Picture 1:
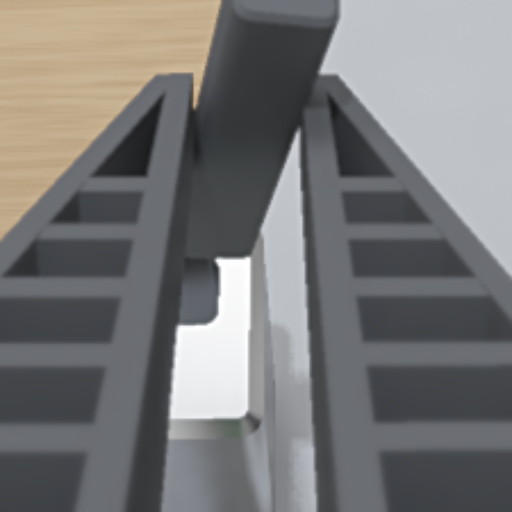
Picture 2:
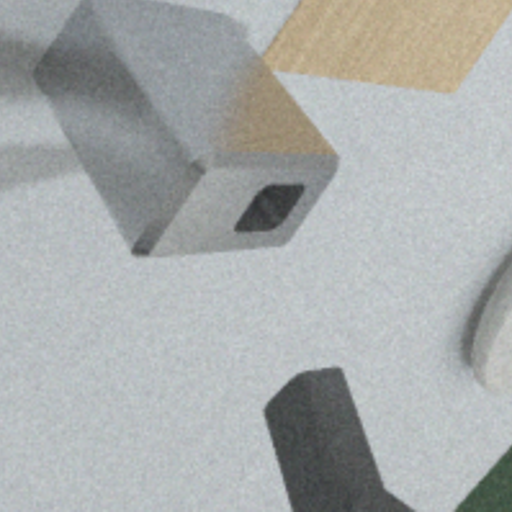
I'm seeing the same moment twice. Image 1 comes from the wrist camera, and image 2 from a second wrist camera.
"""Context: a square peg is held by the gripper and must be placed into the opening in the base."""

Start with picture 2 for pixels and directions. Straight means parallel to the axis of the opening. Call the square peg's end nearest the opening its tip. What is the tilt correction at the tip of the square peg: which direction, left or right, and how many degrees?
Left, 12°

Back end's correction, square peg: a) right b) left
a

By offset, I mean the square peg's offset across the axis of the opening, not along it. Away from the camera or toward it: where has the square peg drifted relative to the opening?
Toward it

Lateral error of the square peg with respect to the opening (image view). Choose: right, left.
Left

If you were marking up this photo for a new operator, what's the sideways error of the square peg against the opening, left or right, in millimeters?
Left, 10.2 mm

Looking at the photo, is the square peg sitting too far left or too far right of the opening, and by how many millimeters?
Too far left, 10.2 mm

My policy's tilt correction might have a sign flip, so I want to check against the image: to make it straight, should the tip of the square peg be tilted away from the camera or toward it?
The tip should be tilted away from the camera.

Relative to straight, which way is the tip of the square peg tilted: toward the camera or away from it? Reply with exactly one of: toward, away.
toward
